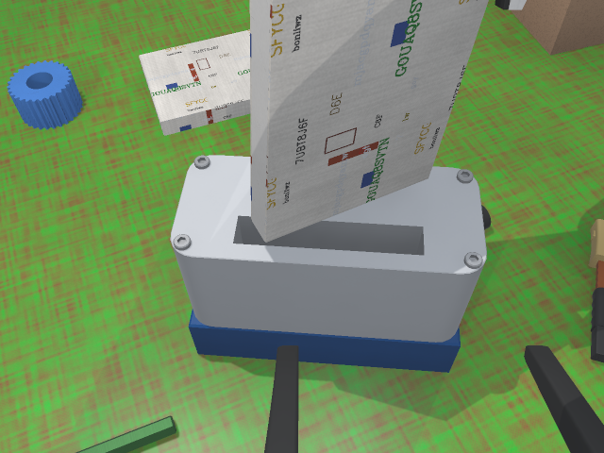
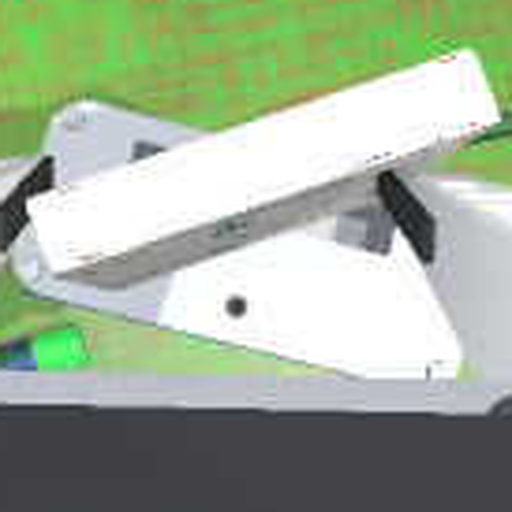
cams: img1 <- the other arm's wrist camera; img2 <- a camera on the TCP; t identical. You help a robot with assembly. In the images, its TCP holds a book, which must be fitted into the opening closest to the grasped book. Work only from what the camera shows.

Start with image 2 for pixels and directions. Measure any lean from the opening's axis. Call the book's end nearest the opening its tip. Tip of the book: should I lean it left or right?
Left.
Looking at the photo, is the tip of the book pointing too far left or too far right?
It's pointing too far right.
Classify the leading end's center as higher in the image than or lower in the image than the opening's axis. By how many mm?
7.4 mm lower
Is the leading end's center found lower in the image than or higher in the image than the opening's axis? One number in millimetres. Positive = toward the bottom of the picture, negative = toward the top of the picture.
7.4
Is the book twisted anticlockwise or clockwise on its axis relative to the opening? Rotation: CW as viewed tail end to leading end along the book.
Anticlockwise
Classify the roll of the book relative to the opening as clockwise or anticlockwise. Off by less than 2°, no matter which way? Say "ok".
Anticlockwise
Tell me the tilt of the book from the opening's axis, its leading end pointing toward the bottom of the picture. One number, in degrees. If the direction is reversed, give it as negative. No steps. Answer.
0
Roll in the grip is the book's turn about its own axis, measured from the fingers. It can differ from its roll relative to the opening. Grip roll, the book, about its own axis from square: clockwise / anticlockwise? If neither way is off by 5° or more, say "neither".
Anticlockwise
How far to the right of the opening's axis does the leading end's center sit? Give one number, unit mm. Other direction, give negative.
-6.5
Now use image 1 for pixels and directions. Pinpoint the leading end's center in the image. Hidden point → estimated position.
(343, 198)
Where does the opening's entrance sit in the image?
(328, 235)
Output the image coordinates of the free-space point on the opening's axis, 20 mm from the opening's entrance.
(329, 201)
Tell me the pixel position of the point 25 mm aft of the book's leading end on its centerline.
(351, 150)
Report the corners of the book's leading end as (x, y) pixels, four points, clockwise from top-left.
(252, 220), (410, 160), (426, 178), (265, 242)
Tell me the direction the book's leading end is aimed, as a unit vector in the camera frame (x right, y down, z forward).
[-0.06, 0.61, 0.79]
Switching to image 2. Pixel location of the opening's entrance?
(263, 198)
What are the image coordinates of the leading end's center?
(242, 222)
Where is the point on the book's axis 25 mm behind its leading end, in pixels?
(246, 212)
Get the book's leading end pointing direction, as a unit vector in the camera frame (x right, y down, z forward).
[0.00, 0.16, 0.99]
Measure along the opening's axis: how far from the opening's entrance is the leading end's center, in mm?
11.1 mm
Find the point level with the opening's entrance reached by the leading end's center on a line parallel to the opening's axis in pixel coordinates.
(238, 226)
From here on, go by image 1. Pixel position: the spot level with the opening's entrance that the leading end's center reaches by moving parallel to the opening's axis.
(341, 217)
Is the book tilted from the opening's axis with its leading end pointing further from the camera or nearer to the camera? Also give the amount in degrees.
1° nearer
